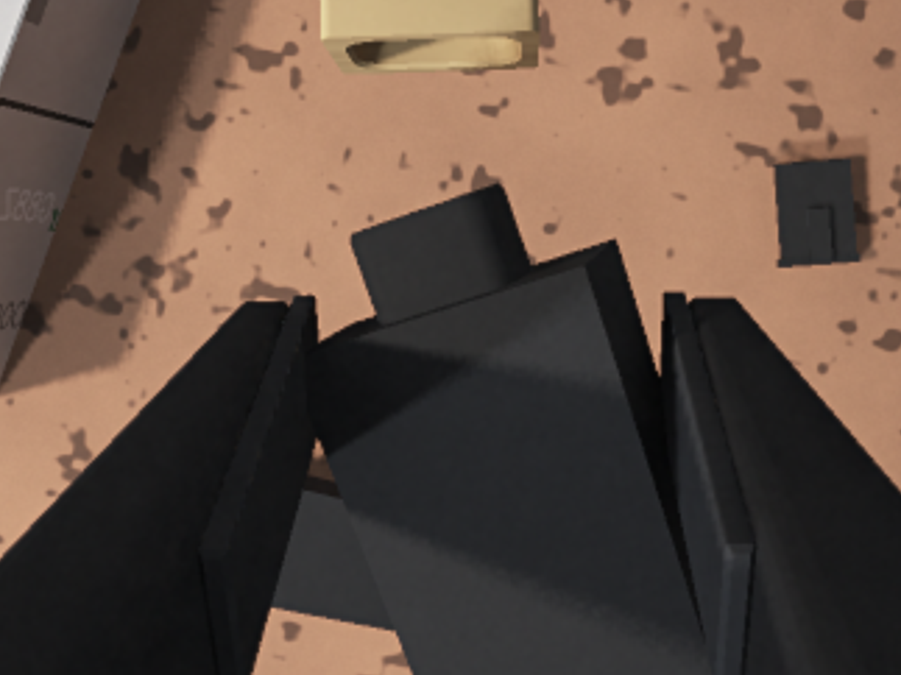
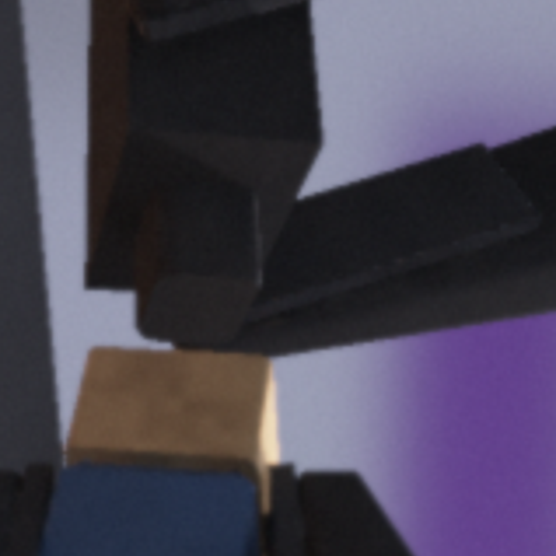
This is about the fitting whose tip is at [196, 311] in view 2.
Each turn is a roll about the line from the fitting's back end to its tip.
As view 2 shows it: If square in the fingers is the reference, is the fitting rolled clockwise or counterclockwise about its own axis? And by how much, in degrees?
14.7 deg clockwise
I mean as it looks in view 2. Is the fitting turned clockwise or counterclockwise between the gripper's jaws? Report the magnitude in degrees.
14.7 deg clockwise
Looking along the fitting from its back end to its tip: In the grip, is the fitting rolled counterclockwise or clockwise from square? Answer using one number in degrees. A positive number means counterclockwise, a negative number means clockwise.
14.7
